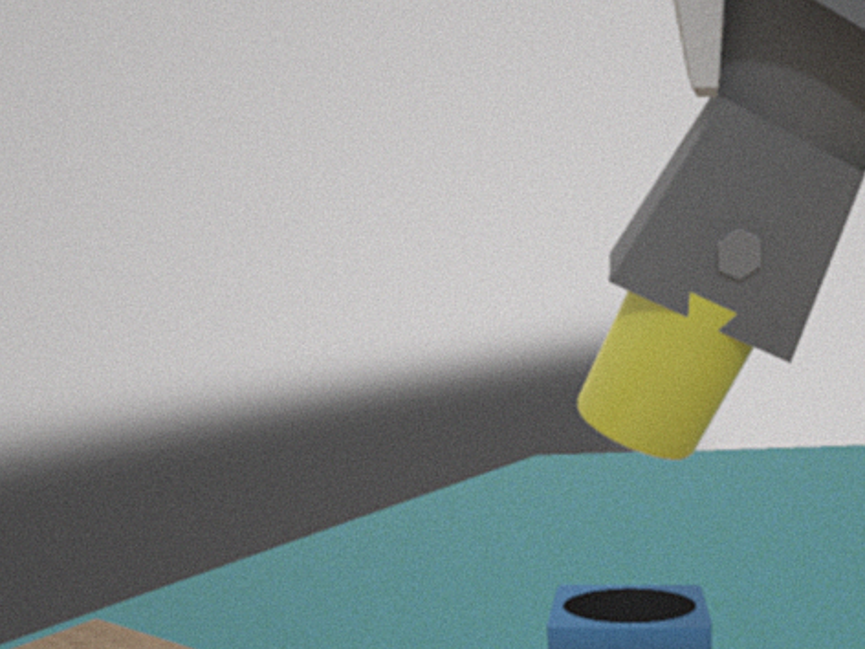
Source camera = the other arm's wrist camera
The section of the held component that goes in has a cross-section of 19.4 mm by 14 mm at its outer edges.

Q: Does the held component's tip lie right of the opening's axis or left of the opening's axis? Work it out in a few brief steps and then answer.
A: Tip at (635, 429), opening at (629, 604)
Gap along the axis ≈ 24.9 mm
Pushed straight in, it lands at (634, 585)
Its miss has a component of 5.1 px right
Scale that way ≈ 6.54 px/mm
Offset = 5.1 / 6.54 = 0.8 mm
Answer: right

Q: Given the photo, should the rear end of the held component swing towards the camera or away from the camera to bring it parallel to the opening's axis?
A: away

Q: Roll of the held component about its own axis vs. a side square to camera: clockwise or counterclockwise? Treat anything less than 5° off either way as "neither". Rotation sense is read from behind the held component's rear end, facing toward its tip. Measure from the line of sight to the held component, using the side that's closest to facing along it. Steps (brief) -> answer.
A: Across its tip, its midline runs from (579, 406) to (688, 450)
Square to the camera, that would run from (581, 401) to (688, 457)
So it's rolled about 14° counterclockwise
Answer: counterclockwise

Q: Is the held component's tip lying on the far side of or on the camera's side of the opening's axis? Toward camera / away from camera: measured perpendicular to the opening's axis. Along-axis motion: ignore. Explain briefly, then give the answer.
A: Tip at (635, 429), opening at (629, 604)
Gap along the axis ≈ 24.9 mm
Pushed straight in, it lands at (634, 585)
Its miss has a component of 18.8 px away from the camera
Scale that way ≈ 2.31 px/mm
Offset = 18.8 / 2.31 = 8.1 mm
Answer: far side
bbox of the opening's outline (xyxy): [562, 588, 696, 623]
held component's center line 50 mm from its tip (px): (815, 78)
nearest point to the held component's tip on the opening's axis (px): (629, 436)
